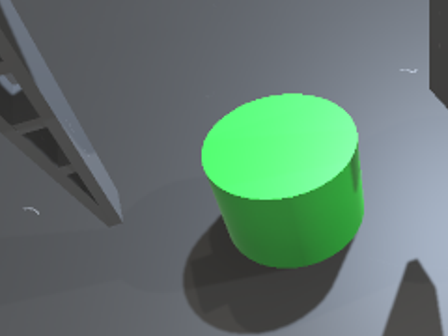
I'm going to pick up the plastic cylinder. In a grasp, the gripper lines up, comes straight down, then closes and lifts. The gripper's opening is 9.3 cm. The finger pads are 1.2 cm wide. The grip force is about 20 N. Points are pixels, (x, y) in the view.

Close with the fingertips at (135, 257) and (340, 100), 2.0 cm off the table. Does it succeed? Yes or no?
Yes
